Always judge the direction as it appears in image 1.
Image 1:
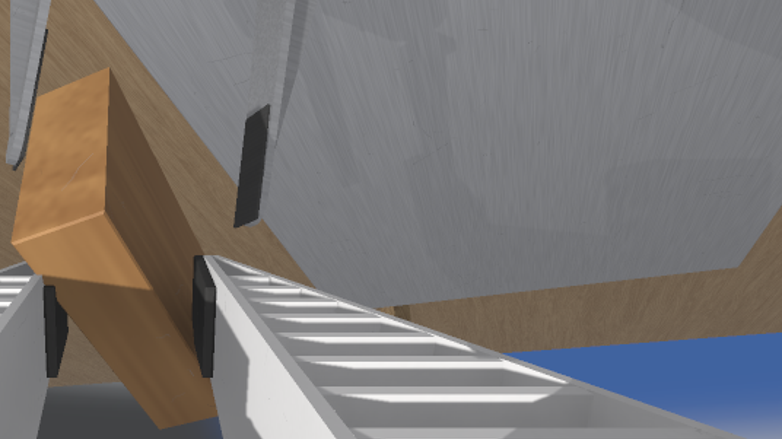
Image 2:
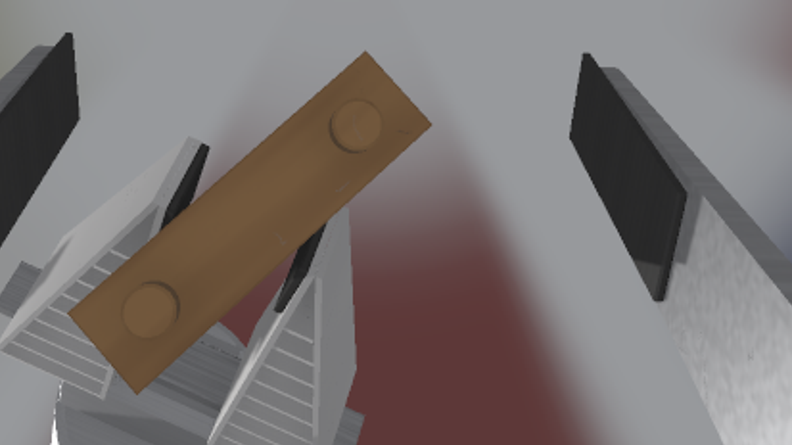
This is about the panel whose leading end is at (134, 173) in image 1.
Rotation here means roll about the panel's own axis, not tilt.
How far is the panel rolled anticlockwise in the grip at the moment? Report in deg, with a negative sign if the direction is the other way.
+24.0

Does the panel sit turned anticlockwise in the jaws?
yes
